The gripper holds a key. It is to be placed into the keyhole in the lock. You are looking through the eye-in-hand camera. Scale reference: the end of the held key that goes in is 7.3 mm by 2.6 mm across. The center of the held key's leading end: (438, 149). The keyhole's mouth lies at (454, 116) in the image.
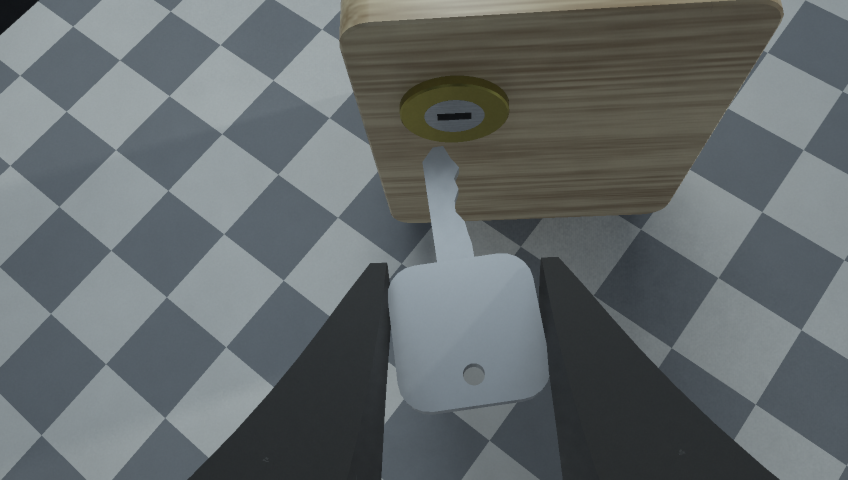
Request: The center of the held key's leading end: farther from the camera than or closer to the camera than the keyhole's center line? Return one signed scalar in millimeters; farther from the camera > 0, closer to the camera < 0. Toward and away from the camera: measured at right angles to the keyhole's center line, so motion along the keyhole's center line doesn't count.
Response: -4.9
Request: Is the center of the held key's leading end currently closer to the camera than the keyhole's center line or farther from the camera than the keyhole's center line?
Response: Closer
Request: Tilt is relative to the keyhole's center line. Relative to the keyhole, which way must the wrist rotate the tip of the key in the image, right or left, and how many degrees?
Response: Right, 7 degrees
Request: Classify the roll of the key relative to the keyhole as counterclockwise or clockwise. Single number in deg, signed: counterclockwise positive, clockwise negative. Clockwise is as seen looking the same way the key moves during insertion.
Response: -1
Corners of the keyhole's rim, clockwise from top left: (437, 113), (471, 112), (471, 118), (437, 120)
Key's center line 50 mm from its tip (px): (476, 389)
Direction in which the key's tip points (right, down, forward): [-0.13, -0.92, 0.37]
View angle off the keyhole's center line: 59°
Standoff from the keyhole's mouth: 10.8 mm
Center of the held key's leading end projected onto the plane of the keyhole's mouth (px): (437, 104)
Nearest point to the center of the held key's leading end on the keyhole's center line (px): (455, 160)
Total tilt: 7°
